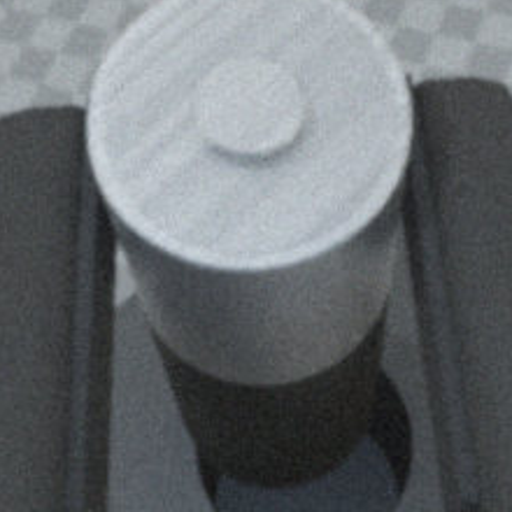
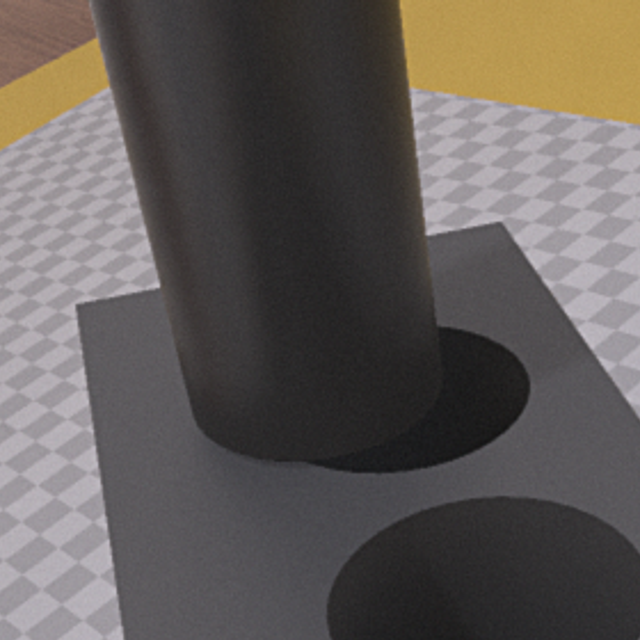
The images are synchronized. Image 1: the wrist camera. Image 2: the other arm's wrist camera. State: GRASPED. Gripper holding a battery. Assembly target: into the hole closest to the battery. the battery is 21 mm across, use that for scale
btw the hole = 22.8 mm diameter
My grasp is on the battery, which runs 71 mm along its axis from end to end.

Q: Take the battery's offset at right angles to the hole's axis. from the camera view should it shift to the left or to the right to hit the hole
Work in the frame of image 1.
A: to the right
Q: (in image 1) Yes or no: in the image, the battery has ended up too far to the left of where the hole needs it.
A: Yes
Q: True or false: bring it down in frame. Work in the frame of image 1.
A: True
